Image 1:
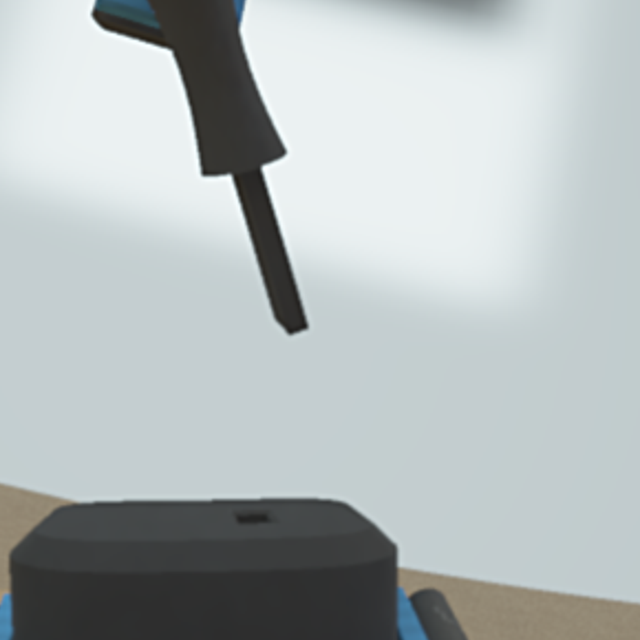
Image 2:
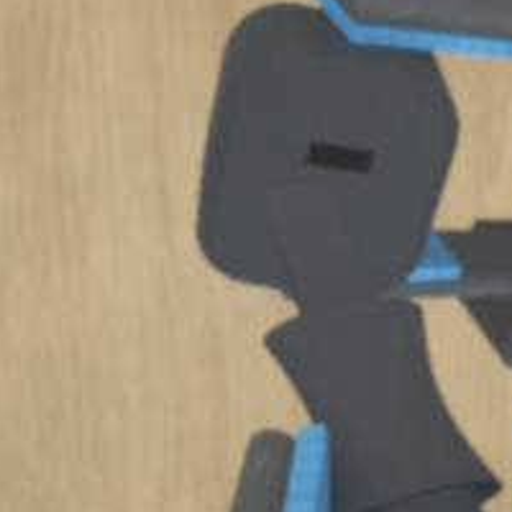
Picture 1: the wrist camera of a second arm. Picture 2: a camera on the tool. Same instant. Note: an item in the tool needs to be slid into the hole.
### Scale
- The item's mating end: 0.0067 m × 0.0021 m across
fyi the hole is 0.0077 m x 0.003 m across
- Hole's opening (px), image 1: [254, 516]
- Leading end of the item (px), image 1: [291, 325]
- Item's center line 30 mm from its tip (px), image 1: [200, 27]
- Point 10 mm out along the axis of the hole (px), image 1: [252, 405]
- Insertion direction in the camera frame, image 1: [0.02, 1.00, -0.08]
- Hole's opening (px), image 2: [340, 159]
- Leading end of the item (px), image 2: [292, 191]
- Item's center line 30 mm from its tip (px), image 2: [396, 456]
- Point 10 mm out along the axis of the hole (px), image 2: [347, 202]
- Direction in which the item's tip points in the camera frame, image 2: [-0.34, -0.66, 0.67]
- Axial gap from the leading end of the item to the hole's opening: 17.6 mm
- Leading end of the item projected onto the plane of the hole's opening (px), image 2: [287, 114]
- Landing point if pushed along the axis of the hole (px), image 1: [294, 504]
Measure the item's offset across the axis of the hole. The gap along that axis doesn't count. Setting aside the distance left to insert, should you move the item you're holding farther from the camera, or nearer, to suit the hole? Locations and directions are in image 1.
Nearer
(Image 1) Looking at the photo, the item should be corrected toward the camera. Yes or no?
Yes
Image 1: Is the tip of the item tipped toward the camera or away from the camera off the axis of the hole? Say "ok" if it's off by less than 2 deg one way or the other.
Away
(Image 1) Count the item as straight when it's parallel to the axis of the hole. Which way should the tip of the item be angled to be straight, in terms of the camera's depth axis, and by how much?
Toward the camera, 20°
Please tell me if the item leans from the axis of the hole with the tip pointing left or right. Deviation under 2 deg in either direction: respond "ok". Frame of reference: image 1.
Right
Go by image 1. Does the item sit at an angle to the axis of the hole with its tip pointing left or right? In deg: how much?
Right, 15 deg
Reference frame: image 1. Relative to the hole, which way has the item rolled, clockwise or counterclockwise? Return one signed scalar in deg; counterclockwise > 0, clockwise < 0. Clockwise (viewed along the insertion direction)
4
